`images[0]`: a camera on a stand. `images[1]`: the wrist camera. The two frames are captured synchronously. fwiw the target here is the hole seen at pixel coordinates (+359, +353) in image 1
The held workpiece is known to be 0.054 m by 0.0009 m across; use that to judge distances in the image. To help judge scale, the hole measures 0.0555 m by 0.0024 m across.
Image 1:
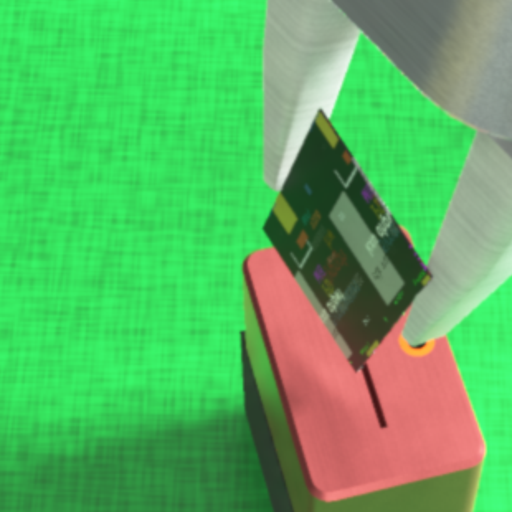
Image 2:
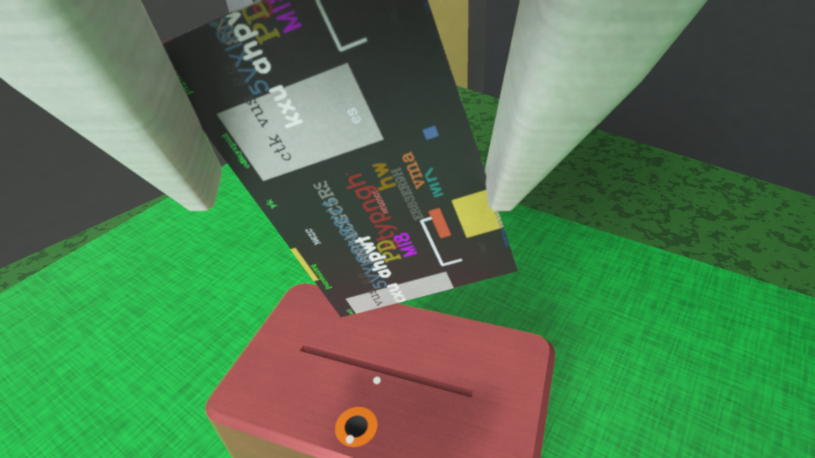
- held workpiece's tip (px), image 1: (309, 300)
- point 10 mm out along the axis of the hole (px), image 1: (360, 337)
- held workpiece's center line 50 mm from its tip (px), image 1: (345, 241)
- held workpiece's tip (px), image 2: (425, 294)
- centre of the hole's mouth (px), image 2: (382, 369)
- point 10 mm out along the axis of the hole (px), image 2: (378, 348)
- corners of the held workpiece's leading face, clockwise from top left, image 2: (345, 314), (512, 270), (513, 272), (345, 316)
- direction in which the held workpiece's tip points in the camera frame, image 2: [0.36, 0.71, 0.61]
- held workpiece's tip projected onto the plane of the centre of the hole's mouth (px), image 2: (428, 341)
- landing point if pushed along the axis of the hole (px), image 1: (309, 336)

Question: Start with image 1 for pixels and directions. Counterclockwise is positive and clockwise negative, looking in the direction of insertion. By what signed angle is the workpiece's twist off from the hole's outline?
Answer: +20°

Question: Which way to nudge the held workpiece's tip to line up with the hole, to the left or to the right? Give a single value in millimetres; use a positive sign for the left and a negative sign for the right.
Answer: -16.4

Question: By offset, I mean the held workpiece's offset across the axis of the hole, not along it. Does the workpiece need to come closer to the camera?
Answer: Yes.

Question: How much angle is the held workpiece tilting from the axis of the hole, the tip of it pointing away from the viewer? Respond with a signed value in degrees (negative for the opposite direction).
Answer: 13

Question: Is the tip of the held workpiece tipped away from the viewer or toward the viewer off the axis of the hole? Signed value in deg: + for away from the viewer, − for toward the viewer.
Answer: 13

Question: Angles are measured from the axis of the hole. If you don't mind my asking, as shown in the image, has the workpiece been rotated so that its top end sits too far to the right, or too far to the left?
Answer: Its top end sits 12° too far to the right.

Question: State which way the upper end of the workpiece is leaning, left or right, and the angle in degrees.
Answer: Right, 12 degrees
